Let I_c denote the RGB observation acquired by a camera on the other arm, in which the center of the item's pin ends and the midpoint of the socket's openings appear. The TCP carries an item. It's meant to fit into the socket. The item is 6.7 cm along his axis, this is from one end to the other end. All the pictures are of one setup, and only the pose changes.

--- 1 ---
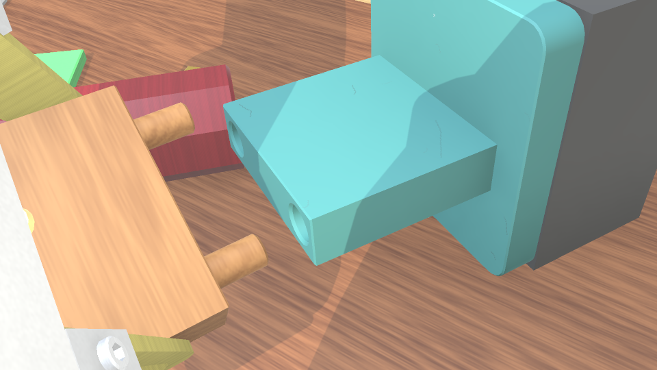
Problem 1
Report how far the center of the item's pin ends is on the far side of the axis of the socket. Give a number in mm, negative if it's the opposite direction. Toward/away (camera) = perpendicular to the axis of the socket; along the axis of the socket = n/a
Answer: -0.6
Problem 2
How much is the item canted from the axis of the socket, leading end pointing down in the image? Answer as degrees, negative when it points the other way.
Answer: -3
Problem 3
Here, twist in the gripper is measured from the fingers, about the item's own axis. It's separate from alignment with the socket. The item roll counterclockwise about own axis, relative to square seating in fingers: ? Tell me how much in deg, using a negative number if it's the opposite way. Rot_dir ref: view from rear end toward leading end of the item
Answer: 0
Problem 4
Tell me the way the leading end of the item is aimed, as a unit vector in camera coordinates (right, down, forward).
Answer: [0.84, -0.39, 0.37]

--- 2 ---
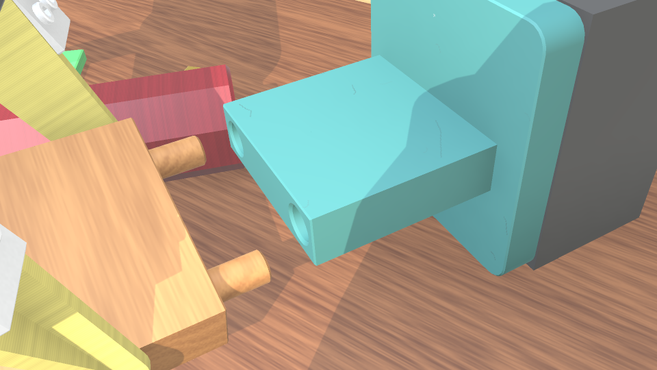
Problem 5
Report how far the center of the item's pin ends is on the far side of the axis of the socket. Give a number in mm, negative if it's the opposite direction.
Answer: 3.2
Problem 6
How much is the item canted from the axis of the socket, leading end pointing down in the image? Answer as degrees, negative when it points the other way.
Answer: 0
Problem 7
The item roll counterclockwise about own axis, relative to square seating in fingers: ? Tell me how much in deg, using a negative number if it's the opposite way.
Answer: -14
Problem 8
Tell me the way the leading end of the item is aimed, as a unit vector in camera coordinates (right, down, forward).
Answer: [0.87, -0.33, 0.37]
